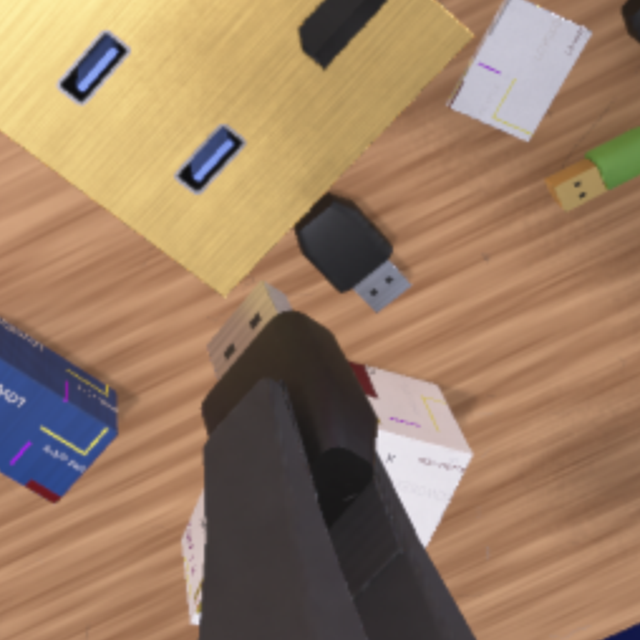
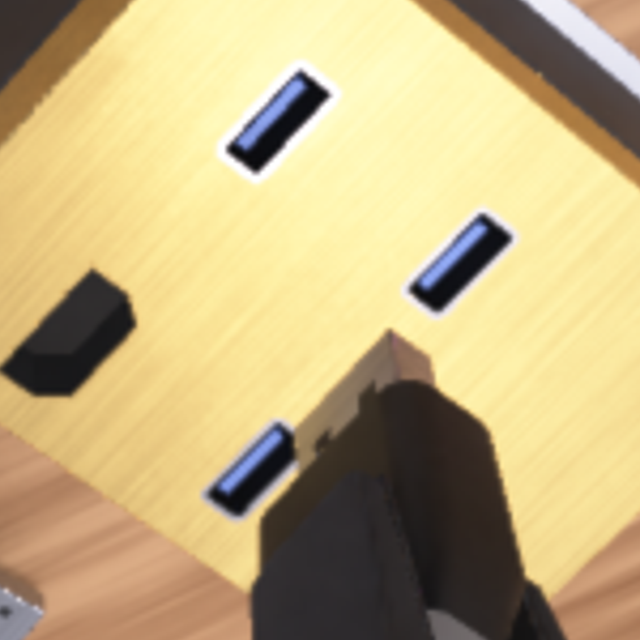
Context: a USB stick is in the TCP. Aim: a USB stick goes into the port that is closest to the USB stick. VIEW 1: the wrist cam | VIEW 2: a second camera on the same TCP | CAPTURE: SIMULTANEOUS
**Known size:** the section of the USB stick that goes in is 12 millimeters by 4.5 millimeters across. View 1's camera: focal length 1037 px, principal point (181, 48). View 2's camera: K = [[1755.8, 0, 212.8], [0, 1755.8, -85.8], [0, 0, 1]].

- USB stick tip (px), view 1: (245, 319)
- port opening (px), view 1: (210, 159)
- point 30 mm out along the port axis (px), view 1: (231, 237)
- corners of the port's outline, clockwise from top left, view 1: (222, 125), (244, 142), (197, 192), (176, 176)
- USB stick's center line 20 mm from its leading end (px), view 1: (284, 416)
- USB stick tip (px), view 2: (362, 393)
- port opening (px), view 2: (277, 122)
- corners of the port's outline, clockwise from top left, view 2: (299, 65), (335, 94), (256, 177), (220, 149)
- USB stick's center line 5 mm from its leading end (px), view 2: (366, 429)
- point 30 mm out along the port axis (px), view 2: (314, 259)
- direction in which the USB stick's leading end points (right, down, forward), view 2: [0.01, -0.30, 0.96]
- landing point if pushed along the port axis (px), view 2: (286, 118)
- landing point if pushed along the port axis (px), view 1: (205, 161)

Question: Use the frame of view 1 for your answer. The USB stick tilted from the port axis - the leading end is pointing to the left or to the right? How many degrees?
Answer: 5 degrees left

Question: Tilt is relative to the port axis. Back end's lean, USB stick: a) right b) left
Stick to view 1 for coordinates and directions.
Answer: a

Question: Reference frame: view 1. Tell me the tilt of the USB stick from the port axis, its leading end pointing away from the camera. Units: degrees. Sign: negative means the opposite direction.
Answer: -2

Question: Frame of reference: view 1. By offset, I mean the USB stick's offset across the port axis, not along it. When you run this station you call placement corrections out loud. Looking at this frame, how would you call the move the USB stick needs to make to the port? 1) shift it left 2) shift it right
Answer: 2

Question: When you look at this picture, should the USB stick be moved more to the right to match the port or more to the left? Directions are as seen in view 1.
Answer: right
